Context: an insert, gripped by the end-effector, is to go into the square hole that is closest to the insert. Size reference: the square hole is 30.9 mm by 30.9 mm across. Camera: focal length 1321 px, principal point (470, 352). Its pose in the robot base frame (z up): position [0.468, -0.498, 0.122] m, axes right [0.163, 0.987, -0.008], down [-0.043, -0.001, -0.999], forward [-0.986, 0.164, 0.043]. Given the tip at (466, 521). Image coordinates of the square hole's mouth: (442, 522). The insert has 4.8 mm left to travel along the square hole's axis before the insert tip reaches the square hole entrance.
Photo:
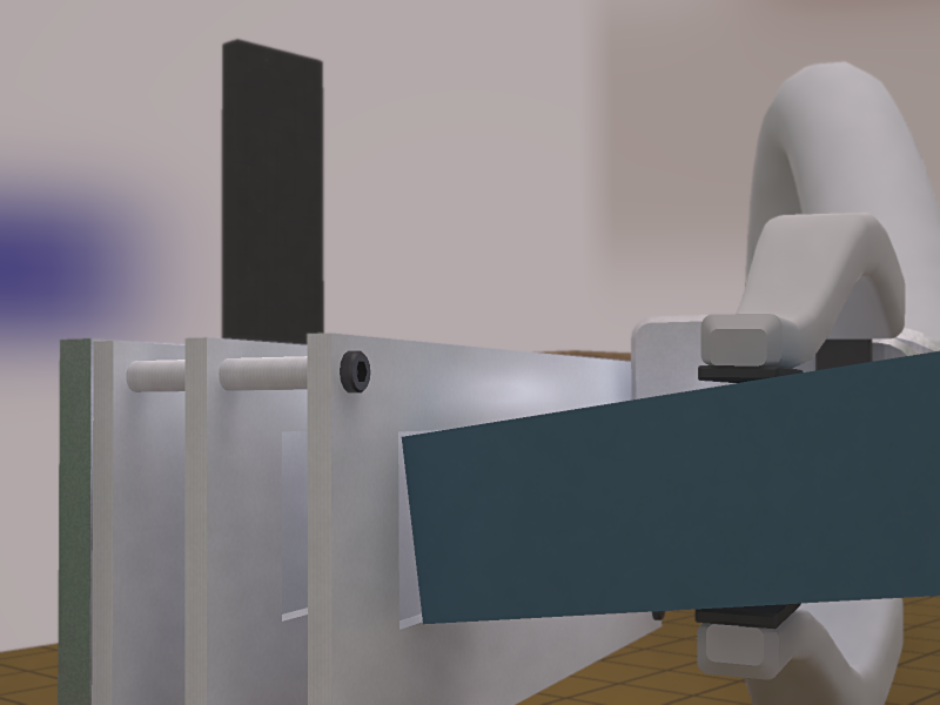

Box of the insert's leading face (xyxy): [401, 431, 525, 624]
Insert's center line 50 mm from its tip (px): (745, 491)
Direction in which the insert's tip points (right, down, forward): [-0.81, 0.16, 0.57]
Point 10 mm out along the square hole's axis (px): (496, 524)
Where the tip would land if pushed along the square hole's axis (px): (440, 520)
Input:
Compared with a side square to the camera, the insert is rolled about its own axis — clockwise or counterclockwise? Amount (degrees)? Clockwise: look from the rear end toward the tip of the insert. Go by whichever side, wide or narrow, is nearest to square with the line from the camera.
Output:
Counterclockwise, 1°
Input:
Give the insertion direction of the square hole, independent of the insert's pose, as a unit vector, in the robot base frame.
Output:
[-0.56, -0.83, 0.00]
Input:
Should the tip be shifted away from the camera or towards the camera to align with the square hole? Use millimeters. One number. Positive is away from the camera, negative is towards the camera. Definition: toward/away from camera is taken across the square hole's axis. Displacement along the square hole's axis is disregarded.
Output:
+0.5
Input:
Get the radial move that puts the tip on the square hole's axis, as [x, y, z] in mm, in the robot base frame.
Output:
[-0.4, 0.3, -0.3]
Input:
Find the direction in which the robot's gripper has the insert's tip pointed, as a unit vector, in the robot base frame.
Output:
[-0.70, -0.70, -0.13]
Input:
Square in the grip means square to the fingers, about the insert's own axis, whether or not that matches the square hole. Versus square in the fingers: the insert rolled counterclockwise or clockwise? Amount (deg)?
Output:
Counterclockwise, 1°
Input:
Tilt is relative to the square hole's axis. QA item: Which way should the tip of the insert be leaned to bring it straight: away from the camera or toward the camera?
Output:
The tip should be leaned 11° toward the camera.
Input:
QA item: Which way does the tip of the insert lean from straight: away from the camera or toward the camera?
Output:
The tip leans 11° away from the camera.
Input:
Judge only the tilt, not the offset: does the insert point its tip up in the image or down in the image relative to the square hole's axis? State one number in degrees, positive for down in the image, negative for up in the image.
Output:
+6
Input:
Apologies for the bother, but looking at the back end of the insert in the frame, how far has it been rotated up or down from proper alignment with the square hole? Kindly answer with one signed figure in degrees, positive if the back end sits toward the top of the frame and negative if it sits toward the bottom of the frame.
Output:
+6°
